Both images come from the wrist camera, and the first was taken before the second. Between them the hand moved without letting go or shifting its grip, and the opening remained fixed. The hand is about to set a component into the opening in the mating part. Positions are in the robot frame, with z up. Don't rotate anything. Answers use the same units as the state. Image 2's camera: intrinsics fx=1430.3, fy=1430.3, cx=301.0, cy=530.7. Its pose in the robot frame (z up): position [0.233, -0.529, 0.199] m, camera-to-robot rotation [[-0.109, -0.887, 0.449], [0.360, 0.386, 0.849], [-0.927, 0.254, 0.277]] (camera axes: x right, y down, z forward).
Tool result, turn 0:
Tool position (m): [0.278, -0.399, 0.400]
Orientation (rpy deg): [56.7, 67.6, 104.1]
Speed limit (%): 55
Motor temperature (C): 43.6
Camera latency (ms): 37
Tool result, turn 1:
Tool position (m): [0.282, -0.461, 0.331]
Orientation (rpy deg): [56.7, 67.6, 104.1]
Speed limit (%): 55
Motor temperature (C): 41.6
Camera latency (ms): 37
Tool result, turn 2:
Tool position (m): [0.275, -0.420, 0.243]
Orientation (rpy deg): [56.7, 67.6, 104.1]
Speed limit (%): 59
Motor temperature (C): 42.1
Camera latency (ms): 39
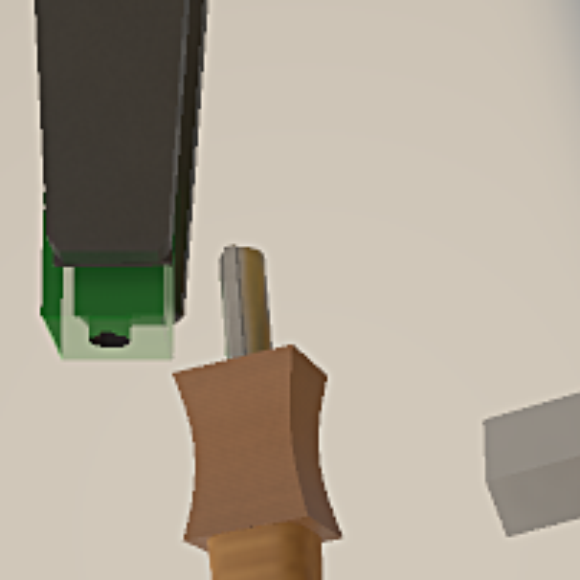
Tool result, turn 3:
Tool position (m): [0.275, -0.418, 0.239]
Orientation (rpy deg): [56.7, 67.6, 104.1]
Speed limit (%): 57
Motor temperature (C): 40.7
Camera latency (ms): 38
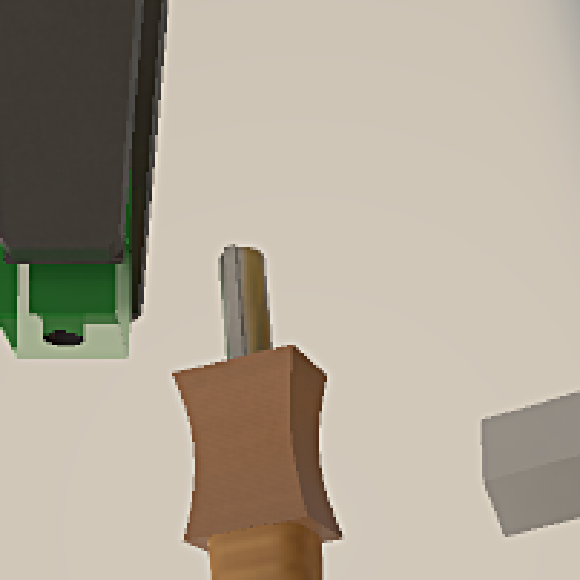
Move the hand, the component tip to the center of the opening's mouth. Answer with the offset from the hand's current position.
[0.011, 0.017, 0.028]

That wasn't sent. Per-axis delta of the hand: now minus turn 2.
[0.000, 0.002, -0.004]
